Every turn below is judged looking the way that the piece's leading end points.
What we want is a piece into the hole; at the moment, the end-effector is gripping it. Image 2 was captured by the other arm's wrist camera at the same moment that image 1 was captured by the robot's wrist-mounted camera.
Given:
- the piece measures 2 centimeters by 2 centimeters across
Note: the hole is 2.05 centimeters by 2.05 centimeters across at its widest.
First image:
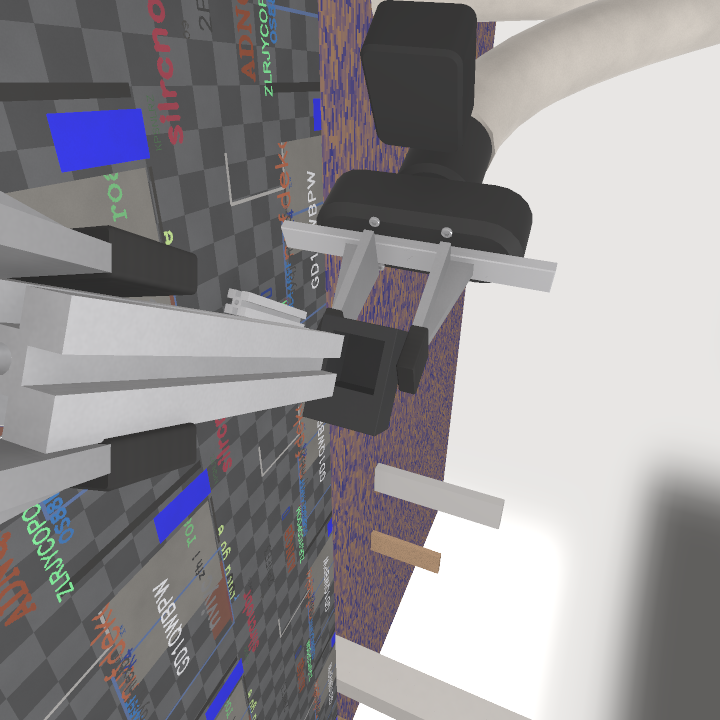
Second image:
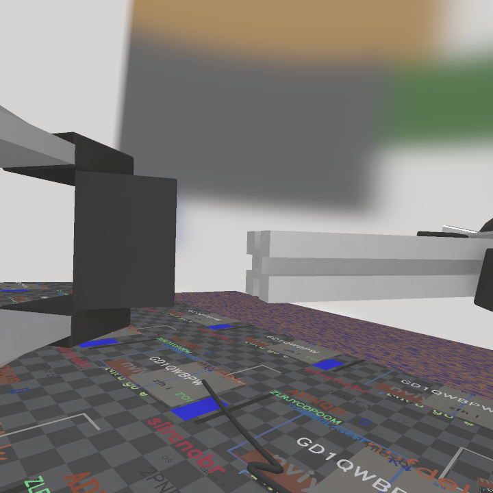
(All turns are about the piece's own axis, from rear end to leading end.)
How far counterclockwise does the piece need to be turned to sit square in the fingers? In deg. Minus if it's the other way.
12

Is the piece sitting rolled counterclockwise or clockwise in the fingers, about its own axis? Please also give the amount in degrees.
12° clockwise
